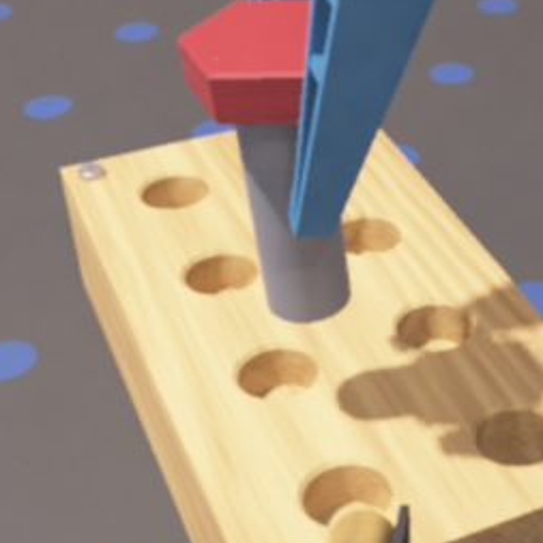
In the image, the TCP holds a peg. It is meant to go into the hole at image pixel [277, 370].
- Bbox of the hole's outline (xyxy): [236, 345, 318, 396]
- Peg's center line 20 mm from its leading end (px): (293, 192)
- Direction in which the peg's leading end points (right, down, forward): [0.02, 0.80, 0.60]
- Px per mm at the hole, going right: 5.9
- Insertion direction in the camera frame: [-0.01, 0.83, 0.56]
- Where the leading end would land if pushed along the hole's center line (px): (319, 406)

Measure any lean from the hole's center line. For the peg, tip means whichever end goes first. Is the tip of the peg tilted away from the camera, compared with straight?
Yes

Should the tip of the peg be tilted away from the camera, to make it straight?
No

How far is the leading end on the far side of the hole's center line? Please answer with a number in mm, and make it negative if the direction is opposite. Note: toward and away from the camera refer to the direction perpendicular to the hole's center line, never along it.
-10.8
